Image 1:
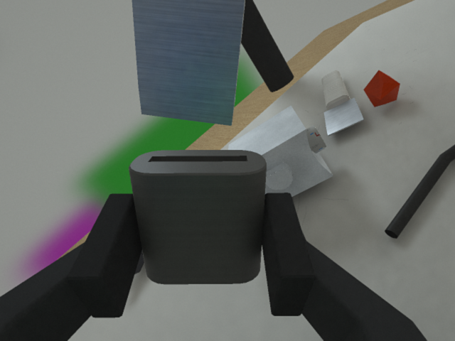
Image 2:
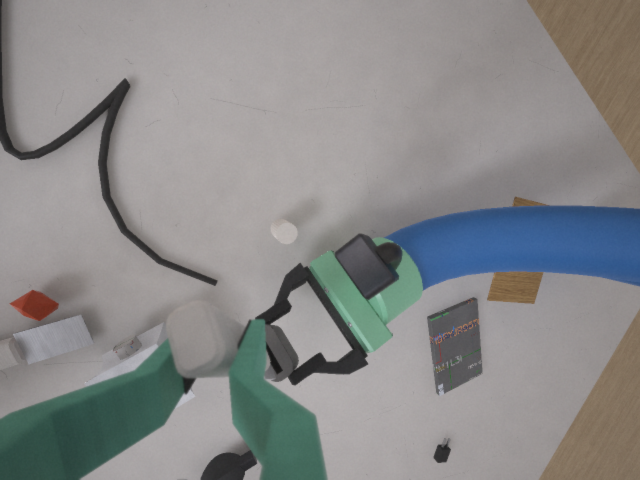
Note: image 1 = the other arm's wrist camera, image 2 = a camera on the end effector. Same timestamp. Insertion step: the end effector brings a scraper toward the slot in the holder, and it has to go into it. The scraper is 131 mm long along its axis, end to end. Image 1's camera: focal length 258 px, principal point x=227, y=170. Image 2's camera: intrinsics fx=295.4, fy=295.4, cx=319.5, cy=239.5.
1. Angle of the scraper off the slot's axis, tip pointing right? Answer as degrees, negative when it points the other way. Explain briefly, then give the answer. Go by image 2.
Tip at x=267, y=359
50 mm back along its center line: x=252, y=354
If it were straight, that would be at x=249, y=367
The difference has a component of 2.6 px right
At about 1.89 px/mm, that's 2.6 / 1.89 = 1.4 mm
Its back end leans asin(1.4 / 50) = 2° that way, so its tip points left
Answer: -2

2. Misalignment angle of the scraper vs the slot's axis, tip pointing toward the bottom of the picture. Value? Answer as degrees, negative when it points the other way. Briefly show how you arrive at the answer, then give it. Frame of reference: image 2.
Tip at x=267, y=359
50 mm back along its center line: x=252, y=354
If it were straight, that would be at x=249, y=367
The difference has a component of 13.1 px toward the top of the picture
At about 2.05 px/mm, that's 13.1 / 2.05 = 6.4 mm
Its back end leans asin(6.4 / 50) = 7° that way, so its tip points toward the bottom of the picture
Answer: +7

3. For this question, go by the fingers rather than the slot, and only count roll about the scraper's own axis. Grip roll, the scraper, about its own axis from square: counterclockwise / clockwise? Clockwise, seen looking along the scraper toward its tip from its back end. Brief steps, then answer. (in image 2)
Across its tip, its midline runs from x=260, y=340 to x=275, y=378
Square in the fingers, that would run from x=269, y=338 to x=266, y=381
So it's rolled about 26° counterclockwise
Answer: Counterclockwise

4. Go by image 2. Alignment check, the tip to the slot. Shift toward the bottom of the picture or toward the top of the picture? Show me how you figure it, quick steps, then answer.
Tip at x=267, y=359, slot at x=269, y=353
Gap along the axis ≈ 12.4 mm
Pushed straight in, it lands at x=271, y=357
Its miss has a component of 3.8 px toward the bottom of the picture
Scale that way ≈ 1.48 px/mm
Offset = 3.8 / 1.48 = 2.6 mm
Answer: Up

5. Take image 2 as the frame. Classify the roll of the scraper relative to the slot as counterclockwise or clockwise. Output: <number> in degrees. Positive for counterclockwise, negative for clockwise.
-8

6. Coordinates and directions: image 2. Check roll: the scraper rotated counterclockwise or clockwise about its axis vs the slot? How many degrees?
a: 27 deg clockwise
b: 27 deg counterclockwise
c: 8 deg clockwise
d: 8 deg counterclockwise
c
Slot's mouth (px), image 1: x=198, y=158
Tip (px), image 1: x=186, y=119
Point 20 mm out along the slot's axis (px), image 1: x=195, y=93
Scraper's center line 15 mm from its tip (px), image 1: x=187, y=65
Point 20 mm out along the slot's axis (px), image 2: x=263, y=355
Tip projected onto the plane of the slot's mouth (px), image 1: x=188, y=158

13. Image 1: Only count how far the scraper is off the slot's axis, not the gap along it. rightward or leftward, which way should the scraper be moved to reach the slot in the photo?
rightward
